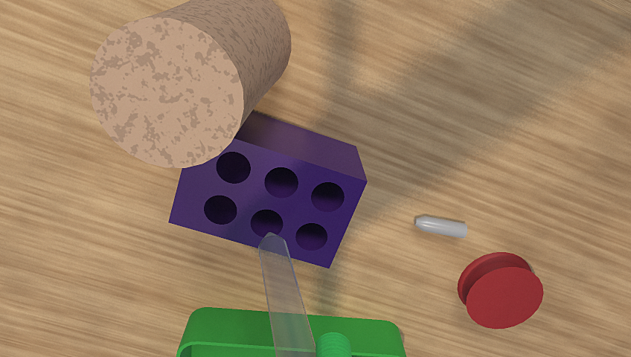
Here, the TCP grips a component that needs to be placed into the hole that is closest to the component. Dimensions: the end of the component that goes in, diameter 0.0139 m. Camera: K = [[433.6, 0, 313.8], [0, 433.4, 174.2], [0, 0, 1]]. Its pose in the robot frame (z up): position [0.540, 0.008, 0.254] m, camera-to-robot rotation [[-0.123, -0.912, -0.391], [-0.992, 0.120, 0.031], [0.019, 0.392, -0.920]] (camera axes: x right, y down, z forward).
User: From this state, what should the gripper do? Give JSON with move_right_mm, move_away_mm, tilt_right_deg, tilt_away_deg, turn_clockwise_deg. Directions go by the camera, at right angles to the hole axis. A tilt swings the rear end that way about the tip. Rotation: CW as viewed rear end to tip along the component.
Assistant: {"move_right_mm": -2.5, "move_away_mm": -1.2, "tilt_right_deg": -10, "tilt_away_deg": 3, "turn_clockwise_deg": 0}

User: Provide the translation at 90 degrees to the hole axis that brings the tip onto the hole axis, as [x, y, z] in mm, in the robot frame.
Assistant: [1.9, 2.0, 0.0]

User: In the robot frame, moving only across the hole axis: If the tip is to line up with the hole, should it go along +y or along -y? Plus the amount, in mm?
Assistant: 2.0 mm +y

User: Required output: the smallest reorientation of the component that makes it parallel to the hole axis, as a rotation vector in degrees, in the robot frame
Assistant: [-11, 0, 0]

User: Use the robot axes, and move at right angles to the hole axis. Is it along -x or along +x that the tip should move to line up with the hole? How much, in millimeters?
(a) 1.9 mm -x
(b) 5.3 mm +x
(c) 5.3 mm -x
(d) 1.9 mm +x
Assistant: d

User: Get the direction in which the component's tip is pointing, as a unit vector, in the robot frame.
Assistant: [0.00, 0.19, -0.98]
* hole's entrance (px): [266, 223]
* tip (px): [269, 235]
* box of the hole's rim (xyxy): [250, 209, 283, 237]
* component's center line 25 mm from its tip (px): [275, 262]
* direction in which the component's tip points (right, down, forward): [-0.20, -0.37, 0.91]
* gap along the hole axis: 8.9 mm
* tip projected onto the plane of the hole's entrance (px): [271, 226]
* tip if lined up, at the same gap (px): [265, 232]
